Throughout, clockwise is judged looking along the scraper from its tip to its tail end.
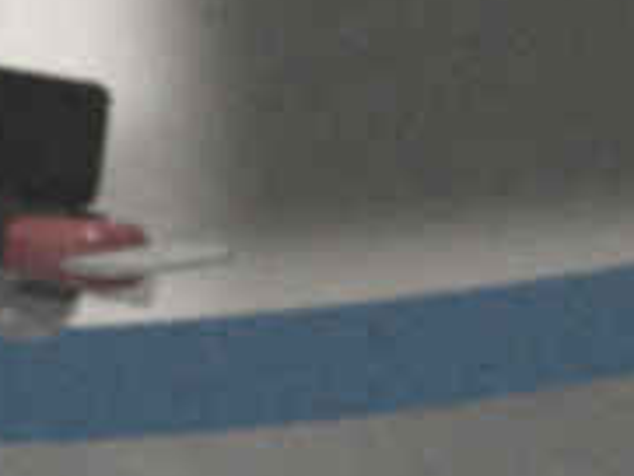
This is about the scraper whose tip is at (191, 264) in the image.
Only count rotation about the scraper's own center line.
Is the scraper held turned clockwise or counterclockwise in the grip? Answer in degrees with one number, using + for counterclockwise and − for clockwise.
+18
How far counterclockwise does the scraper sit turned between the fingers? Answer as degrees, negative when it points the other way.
+18
